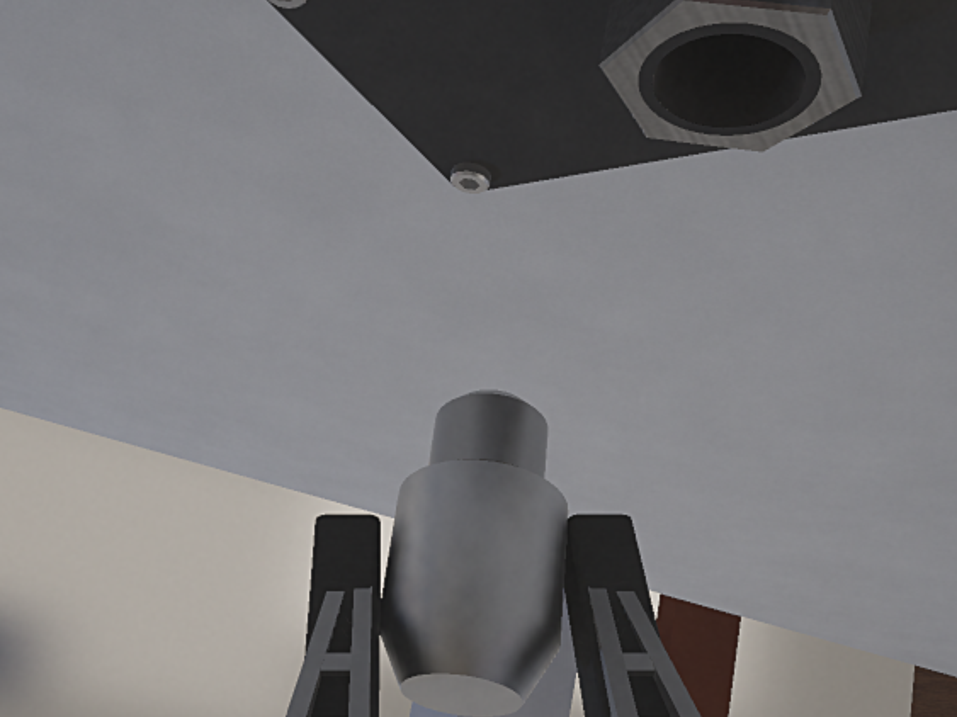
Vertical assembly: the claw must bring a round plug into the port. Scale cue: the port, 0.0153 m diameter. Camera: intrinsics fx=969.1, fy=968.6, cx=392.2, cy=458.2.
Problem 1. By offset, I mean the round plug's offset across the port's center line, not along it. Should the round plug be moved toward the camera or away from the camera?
toward the camera
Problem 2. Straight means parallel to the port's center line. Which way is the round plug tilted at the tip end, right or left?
Left
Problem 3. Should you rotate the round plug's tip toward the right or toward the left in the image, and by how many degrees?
Toward the right, 5°
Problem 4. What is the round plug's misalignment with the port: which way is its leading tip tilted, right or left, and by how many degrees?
Left, 5 degrees
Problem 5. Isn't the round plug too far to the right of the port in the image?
No
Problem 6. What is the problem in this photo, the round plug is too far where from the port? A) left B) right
A
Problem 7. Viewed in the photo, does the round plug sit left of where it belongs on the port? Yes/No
Yes
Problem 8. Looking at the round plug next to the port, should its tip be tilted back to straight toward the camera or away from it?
Its tip should be tilted back toward the camera.
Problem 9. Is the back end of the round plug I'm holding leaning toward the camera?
Yes.
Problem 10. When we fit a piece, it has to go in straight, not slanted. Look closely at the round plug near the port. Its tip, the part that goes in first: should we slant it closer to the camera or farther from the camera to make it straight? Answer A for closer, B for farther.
A
